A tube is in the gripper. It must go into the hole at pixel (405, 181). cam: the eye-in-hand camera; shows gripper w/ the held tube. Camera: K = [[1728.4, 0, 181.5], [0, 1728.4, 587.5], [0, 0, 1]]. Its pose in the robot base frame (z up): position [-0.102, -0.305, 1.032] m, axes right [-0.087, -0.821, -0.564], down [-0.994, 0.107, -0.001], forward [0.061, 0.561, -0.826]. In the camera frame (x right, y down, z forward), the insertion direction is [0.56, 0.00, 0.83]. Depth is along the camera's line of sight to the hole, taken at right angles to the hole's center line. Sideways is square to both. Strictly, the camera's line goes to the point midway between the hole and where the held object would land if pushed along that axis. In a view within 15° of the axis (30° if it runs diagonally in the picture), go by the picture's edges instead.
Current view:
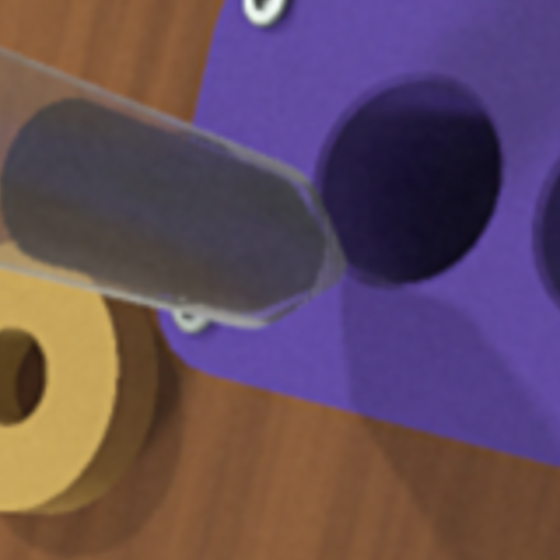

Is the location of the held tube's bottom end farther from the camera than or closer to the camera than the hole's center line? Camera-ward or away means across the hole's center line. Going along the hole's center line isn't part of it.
farther
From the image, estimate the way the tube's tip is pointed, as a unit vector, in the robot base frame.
[-0.01, 0.00, -1.00]
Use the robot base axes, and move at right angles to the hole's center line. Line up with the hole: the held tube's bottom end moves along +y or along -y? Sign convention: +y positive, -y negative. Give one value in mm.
-7
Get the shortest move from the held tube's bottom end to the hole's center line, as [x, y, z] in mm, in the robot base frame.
[6.5, -6.8, 0.0]
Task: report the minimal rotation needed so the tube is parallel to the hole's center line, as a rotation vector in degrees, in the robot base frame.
[0, 0, 0]
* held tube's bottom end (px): (328, 267)
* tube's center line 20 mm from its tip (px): (201, 226)
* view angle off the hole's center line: 30 degrees
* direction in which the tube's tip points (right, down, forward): [0.56, 0.01, 0.83]
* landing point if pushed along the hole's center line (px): (343, 272)
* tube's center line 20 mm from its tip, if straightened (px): (201, 228)
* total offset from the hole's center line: 9 mm
